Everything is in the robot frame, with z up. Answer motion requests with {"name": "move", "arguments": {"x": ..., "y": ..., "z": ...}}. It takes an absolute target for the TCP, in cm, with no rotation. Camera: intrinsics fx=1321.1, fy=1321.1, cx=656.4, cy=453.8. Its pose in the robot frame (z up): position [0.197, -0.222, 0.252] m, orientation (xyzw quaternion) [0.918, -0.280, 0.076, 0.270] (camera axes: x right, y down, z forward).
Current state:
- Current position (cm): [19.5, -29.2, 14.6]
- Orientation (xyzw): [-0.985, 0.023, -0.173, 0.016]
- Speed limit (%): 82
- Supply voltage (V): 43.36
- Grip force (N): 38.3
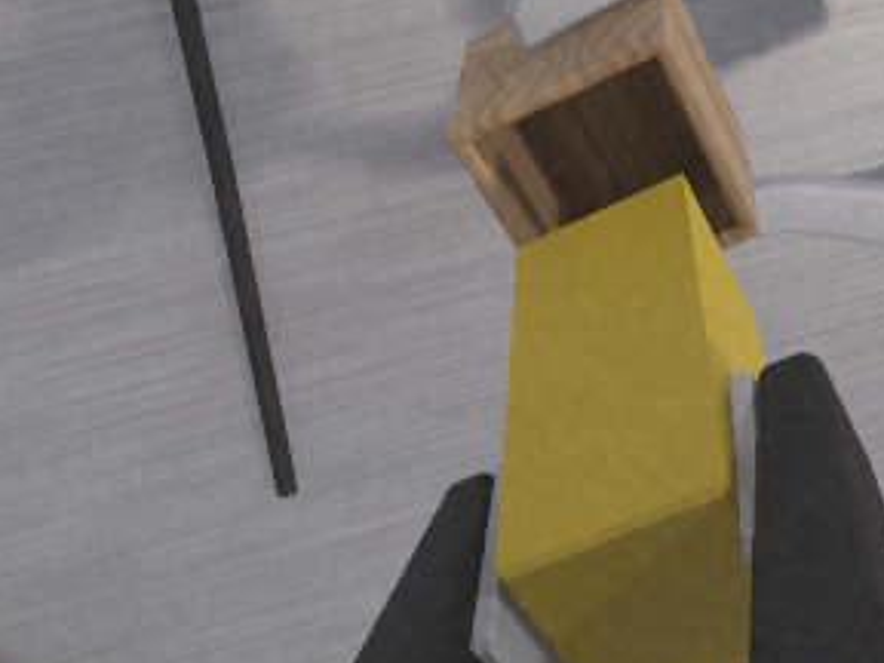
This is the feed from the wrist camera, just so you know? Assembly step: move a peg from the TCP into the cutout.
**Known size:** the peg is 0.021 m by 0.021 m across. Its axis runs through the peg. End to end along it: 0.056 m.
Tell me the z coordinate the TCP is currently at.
14.6 cm
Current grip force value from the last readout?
38.3 N
